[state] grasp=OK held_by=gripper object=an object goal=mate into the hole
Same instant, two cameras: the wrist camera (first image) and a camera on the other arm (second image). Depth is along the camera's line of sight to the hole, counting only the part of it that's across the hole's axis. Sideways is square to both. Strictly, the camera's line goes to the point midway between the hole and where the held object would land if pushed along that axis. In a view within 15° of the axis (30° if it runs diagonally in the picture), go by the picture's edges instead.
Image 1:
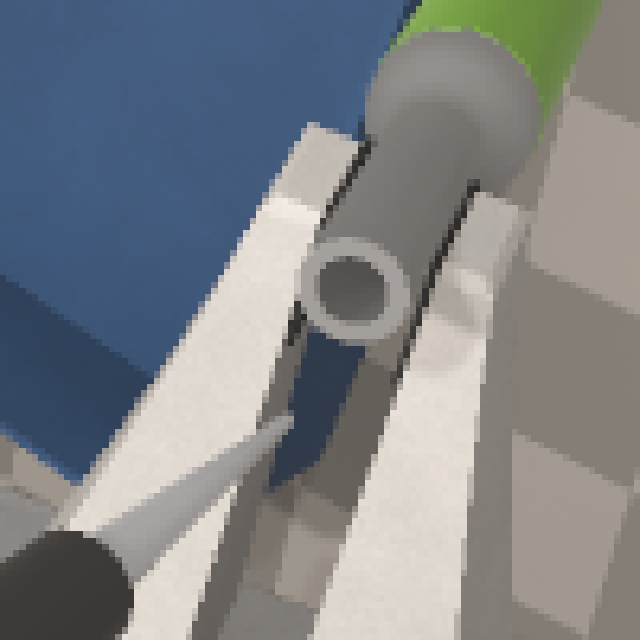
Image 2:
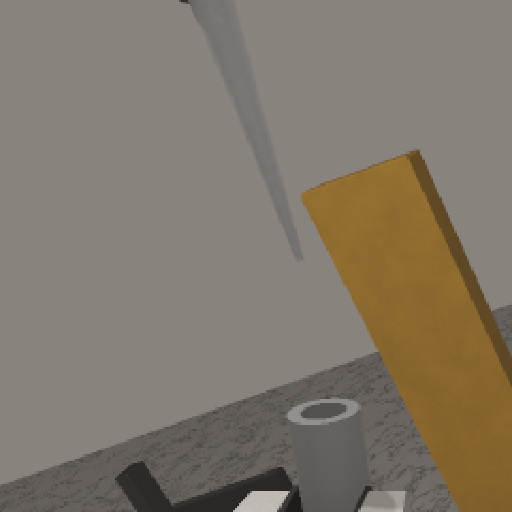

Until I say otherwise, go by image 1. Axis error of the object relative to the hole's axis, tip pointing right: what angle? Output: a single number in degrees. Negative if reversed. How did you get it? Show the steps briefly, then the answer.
Tip at (288, 419)
30 mm back along its center line: (99, 569)
If it were straight, that would be at (175, 618)
The difference has a component of 90.0 px left
At about 15.1 px/mm, that's 90.0 / 15.1 = 6.0 mm
Its back end leans asin(6.0 / 30) = 12° that way, so its tip points right
Final answer: 12
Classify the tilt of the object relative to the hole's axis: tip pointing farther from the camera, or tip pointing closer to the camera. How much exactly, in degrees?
0°
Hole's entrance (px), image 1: (352, 291)
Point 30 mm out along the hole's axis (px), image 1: (258, 454)
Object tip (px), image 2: (300, 260)
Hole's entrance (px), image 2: (323, 410)
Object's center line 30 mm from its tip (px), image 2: (218, 18)
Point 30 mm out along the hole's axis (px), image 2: (290, 196)
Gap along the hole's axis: 21.8 mm
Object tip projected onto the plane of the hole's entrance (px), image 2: (323, 413)
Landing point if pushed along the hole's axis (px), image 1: (353, 303)
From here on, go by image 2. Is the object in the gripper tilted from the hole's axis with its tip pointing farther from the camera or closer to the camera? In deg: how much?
Closer, 7°
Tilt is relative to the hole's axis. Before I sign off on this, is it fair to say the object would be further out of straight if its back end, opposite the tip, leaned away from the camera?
Yes
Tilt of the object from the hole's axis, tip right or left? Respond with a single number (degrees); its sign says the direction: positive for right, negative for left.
9
